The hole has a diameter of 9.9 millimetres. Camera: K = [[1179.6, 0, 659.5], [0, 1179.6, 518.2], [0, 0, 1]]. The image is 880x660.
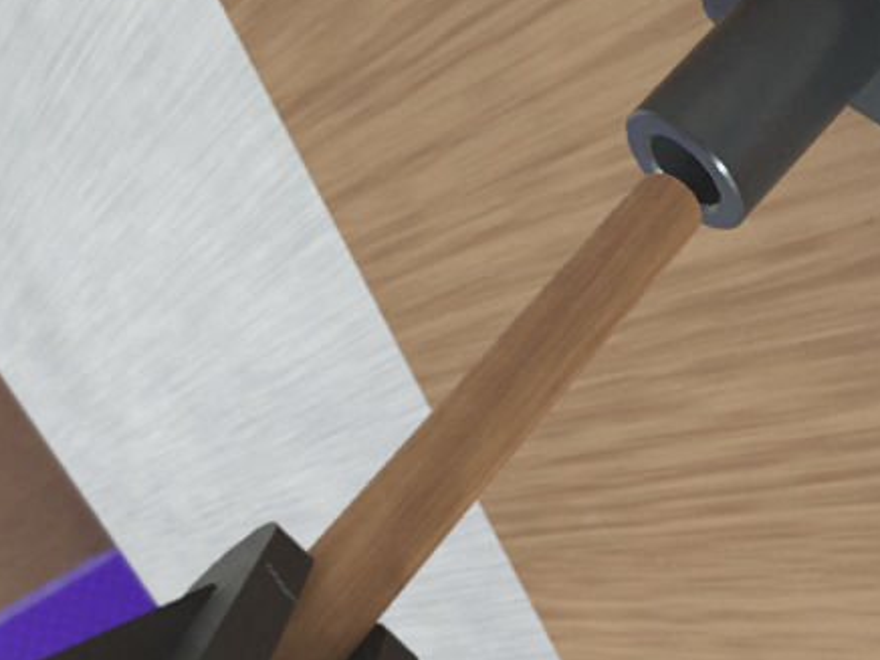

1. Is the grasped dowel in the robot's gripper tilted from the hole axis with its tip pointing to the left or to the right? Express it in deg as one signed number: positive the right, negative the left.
-1
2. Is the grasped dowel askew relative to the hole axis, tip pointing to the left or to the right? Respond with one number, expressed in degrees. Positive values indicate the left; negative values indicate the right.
1
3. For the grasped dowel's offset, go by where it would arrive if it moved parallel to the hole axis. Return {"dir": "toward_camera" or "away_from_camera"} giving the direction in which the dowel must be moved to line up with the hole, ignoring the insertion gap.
{"dir": "away_from_camera"}
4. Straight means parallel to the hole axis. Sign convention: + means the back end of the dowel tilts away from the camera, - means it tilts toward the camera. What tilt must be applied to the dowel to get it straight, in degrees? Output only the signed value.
+20
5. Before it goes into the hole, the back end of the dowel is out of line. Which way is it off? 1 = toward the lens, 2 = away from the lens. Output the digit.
1
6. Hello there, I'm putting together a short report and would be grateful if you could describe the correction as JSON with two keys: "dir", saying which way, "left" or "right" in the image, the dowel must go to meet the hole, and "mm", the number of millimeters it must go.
{"dir": "left", "mm": 1.1}
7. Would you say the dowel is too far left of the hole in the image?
No
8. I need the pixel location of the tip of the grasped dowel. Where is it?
(668, 205)
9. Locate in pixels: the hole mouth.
(681, 174)
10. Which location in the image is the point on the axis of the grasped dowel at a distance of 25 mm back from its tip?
(525, 372)
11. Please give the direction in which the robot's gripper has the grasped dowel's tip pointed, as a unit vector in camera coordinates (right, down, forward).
[0.49, -0.71, 0.51]
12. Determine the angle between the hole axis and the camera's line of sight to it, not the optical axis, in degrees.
66
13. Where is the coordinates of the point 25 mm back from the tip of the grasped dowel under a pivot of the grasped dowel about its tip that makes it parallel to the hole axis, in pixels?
(494, 394)
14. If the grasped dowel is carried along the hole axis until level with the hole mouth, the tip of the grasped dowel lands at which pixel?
(728, 140)
